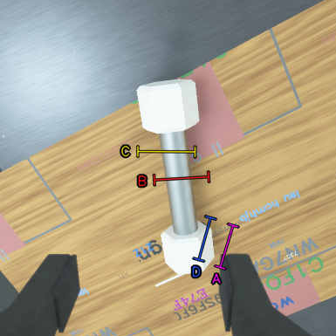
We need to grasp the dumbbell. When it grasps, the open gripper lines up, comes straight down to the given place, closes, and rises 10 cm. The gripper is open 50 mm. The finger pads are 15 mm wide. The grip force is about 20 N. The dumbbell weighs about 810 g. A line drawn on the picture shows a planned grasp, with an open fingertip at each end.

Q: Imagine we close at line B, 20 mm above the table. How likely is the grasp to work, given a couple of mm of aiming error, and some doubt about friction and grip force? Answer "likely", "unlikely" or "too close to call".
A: likely
